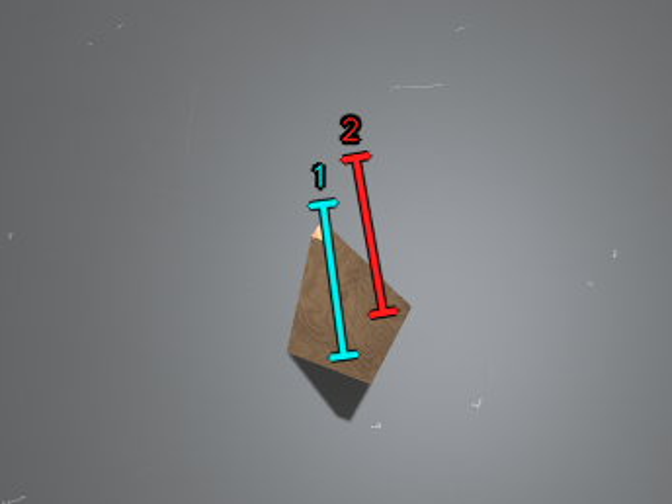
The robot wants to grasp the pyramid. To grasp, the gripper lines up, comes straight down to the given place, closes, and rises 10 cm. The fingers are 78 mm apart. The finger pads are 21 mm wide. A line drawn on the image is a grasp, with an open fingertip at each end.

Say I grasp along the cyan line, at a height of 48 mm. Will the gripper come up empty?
No
